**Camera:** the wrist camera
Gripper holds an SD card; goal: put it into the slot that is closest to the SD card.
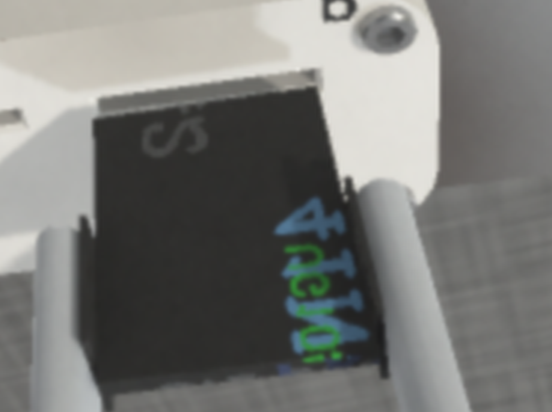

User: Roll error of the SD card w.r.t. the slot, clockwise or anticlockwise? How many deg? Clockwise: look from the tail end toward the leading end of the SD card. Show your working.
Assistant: Across its leading end, its midline runs from (94, 123) to (318, 90)
Matched to the slot, that would run from (93, 121) to (318, 92)
So it's rolled about 1° anticlockwise
Answer: Anticlockwise, 1 deg
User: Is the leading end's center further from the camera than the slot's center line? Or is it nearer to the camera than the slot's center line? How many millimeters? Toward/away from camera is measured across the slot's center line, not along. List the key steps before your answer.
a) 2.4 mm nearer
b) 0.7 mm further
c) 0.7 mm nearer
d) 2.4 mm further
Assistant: Leading end at (204, 107), slot at (206, 94)
Gap along the axis ≈ 4.3 mm
Pushed straight in, it lands at (201, 79)
Its miss has a component of 15.7 px nearer to the camera
Scale that way ≈ 6.52 px/mm
Offset = 15.7 / 6.52 = 2.4 mm
Answer: a
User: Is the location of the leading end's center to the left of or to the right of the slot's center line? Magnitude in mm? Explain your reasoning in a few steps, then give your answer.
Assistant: Leading end at (204, 107), slot at (206, 94)
Gap along the axis ≈ 4.3 mm
Pushed straight in, it lands at (201, 79)
Its miss has a component of 3.1 px to the left
Scale that way ≈ 9.14 px/mm
Offset = 3.1 / 9.14 = 0.3 mm
Answer: Left, 0.3 mm
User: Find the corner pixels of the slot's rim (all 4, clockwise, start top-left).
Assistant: (96, 101), (316, 72), (317, 87), (99, 116)
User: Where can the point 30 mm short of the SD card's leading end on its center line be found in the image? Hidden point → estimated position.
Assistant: (235, 354)
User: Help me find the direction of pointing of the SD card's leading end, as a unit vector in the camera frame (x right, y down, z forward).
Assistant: [0.00, -0.63, 0.78]
